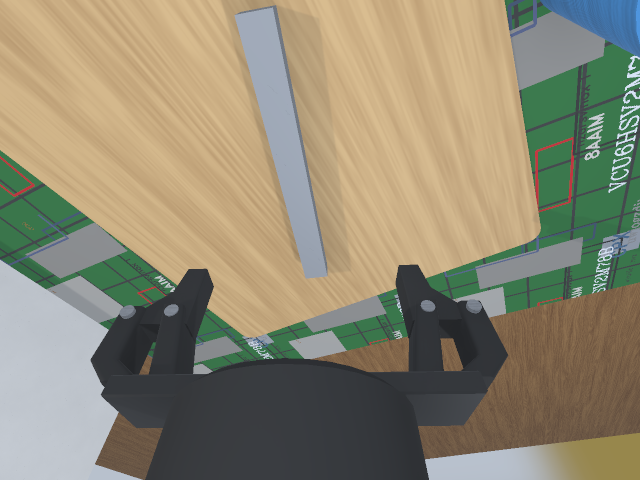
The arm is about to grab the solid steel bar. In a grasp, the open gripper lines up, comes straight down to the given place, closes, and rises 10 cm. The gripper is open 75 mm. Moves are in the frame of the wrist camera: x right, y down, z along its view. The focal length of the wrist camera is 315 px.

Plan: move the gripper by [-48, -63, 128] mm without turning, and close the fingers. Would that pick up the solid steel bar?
No
